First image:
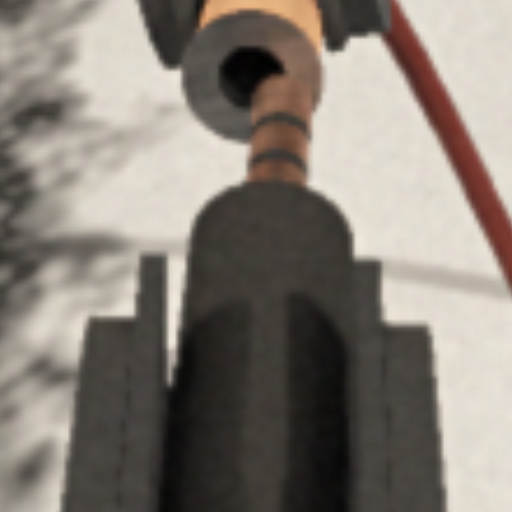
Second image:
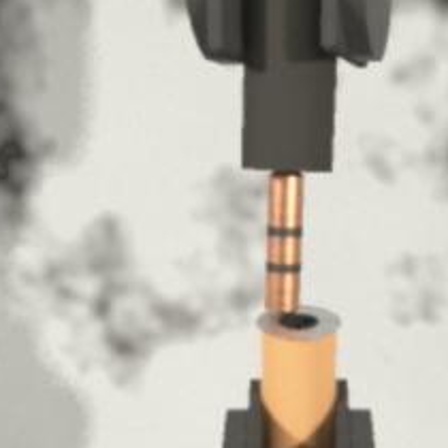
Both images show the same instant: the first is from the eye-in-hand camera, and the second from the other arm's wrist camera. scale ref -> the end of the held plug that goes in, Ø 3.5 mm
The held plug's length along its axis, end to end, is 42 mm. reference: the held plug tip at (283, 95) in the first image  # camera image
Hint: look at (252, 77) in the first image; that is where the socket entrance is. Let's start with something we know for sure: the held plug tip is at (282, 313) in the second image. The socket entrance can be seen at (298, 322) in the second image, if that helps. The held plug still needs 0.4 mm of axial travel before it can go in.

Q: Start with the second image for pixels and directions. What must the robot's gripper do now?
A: Swing the held plug's rear end 2° left and 14° towards the camera, pivoting on its tip. Move the held plug 2 mm right and 1 mm towards the camera. Then guide it straight in.

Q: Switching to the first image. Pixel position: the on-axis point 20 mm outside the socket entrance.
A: (223, 217)

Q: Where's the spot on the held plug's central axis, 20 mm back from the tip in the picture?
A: (266, 318)

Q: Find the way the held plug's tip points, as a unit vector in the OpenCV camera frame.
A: [0.05, -0.63, 0.78]

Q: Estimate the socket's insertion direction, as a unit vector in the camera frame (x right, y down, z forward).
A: [0.06, -0.42, 0.91]

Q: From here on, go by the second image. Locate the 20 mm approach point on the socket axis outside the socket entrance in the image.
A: (298, 117)

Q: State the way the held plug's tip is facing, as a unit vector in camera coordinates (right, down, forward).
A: [-0.04, 0.97, 0.24]

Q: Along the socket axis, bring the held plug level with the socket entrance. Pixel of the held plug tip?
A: (282, 316)

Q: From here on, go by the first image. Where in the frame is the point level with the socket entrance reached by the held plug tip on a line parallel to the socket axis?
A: (283, 92)
